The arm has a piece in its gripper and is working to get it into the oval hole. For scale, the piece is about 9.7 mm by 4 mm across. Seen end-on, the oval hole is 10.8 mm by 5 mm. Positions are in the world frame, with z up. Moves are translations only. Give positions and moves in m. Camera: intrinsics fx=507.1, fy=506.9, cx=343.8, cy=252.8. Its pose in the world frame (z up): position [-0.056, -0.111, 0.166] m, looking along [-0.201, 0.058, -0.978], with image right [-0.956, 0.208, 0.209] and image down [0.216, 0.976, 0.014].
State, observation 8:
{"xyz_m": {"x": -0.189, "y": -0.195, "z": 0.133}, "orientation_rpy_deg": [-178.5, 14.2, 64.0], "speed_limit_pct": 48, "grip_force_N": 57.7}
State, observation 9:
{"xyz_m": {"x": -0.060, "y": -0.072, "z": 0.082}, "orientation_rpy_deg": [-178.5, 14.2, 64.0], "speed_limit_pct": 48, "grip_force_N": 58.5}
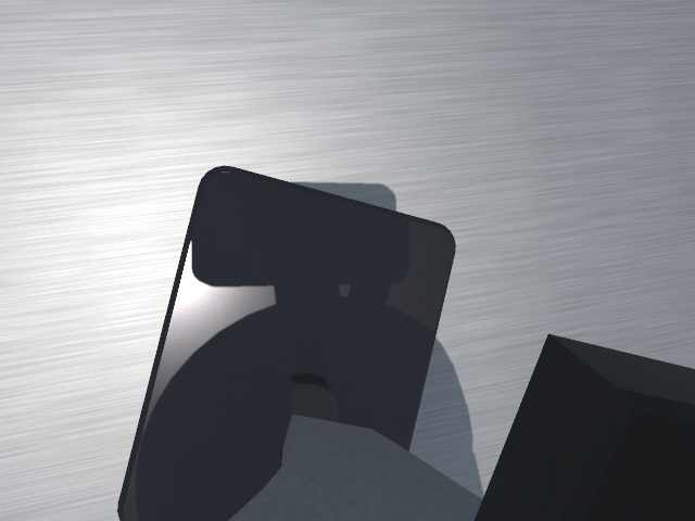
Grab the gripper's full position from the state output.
{"x": -0.060, "y": -0.072, "z": 0.082}
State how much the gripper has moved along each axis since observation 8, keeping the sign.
{"x": 0.129, "y": 0.123, "z": -0.051}
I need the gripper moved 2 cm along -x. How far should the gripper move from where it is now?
{"x": -0.020, "y": 0.000, "z": 0.000}
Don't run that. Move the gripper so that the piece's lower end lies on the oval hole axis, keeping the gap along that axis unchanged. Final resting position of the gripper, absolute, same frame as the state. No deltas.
{"x": -0.061, "y": -0.071, "z": 0.082}
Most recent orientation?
[-178.5, 14.2, 64.0]
